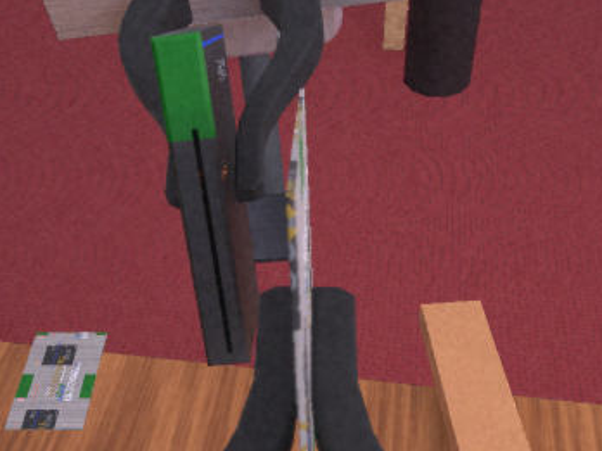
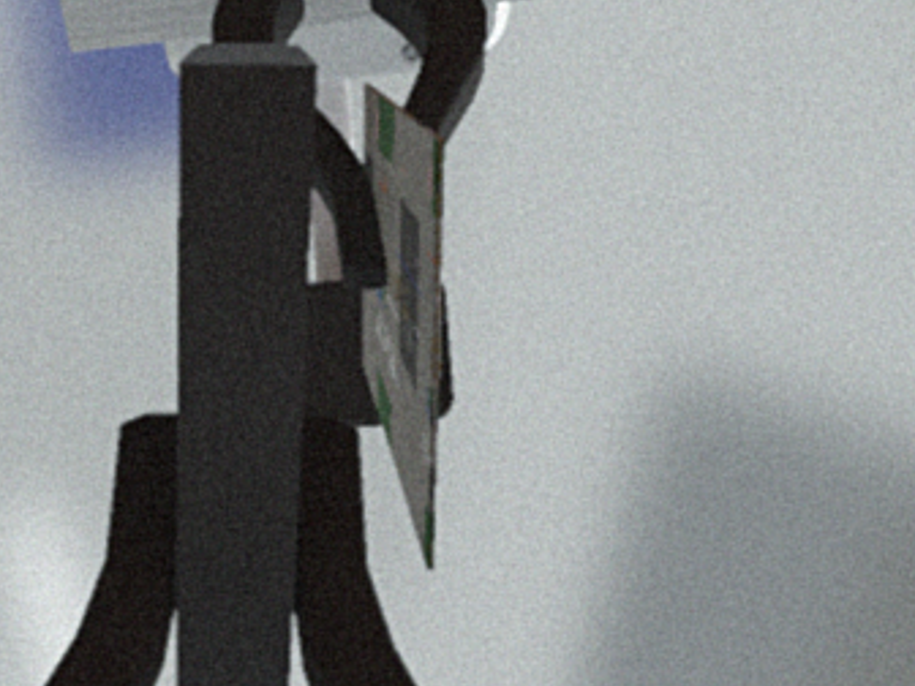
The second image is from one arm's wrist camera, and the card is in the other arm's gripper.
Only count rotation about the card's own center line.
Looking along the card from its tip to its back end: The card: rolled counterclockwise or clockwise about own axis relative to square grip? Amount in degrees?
clockwise, 3°
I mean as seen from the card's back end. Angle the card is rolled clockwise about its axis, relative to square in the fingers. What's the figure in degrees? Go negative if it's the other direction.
-3
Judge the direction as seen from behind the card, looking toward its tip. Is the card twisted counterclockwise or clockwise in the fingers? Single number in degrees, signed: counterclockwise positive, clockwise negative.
3
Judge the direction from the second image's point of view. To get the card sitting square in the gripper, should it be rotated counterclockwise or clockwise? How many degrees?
counterclockwise, 3°
